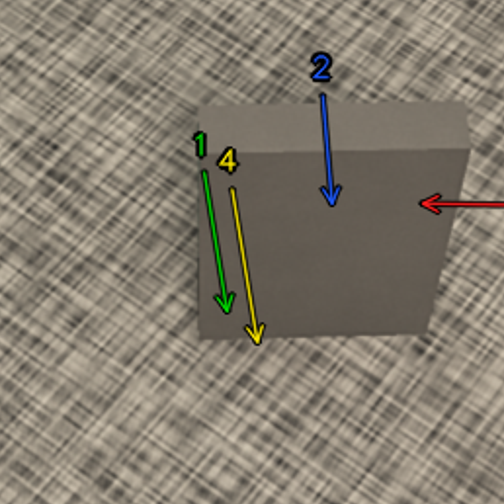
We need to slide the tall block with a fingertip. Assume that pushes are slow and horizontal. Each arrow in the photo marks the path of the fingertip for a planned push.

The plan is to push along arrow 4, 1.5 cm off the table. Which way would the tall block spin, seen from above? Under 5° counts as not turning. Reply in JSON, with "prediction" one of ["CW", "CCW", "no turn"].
{"prediction": "CCW"}
